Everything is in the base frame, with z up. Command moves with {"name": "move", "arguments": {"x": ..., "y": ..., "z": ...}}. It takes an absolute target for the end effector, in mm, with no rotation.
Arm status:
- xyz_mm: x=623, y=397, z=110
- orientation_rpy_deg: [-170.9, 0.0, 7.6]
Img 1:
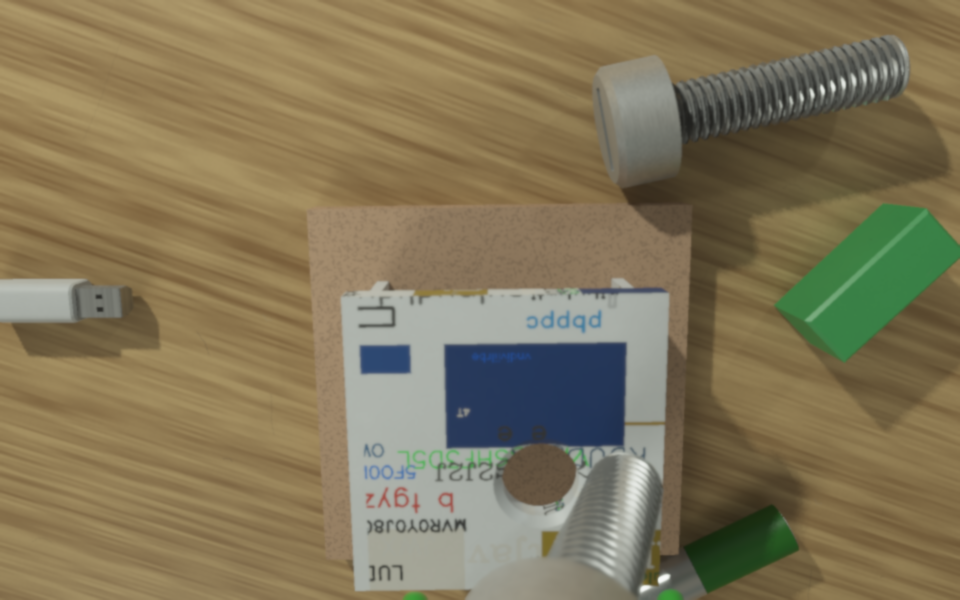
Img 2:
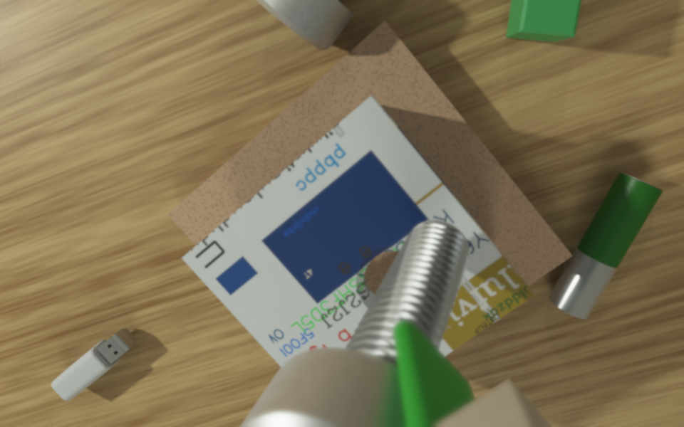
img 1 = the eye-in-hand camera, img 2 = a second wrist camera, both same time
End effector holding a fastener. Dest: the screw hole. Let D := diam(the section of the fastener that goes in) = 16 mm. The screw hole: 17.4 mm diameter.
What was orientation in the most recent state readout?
[-170.9, 0.0, 7.6]
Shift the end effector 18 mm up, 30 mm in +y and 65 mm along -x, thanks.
{"name": "move", "arguments": {"x": 558, "y": 427, "z": 128}}
